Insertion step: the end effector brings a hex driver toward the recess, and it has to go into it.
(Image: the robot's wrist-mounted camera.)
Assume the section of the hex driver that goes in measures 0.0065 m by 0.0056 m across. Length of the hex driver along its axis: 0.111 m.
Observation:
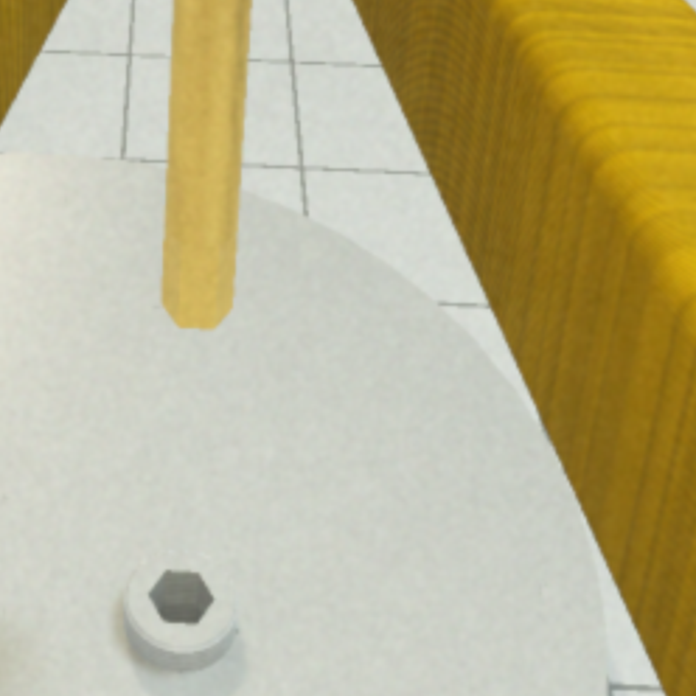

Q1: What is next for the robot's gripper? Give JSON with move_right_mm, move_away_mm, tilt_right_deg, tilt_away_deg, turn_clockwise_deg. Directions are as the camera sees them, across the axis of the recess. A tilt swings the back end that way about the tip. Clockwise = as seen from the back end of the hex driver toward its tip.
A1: {"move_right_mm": 0.0, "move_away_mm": 0.0, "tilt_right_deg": 0, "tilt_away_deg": 0, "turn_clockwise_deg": 0}

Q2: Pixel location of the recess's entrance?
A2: [181, 596]

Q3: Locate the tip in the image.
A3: [196, 308]

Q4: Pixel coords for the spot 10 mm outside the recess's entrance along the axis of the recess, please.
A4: [184, 525]

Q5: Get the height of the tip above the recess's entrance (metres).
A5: 0.038 m

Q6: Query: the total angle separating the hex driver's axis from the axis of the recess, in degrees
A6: 0 degrees
